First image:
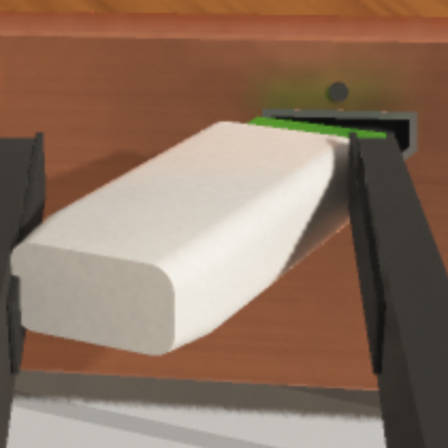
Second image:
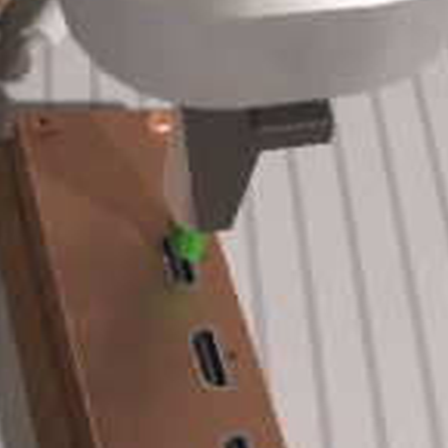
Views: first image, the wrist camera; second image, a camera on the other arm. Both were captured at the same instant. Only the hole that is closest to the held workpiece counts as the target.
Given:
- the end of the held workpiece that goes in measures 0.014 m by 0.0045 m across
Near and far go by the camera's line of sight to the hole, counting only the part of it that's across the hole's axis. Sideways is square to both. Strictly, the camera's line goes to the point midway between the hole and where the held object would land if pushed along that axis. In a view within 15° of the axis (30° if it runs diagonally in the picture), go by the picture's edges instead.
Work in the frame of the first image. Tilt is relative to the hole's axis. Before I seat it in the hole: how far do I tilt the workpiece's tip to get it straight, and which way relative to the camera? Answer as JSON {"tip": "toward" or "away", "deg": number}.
{"tip": "away", "deg": 7}
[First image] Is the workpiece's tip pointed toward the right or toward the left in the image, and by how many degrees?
Toward the right, 14°
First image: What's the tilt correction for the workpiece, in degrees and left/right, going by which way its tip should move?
14° left
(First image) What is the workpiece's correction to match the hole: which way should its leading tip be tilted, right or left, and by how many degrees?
Left, 14 degrees
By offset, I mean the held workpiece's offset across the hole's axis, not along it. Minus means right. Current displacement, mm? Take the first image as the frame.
1.4 mm
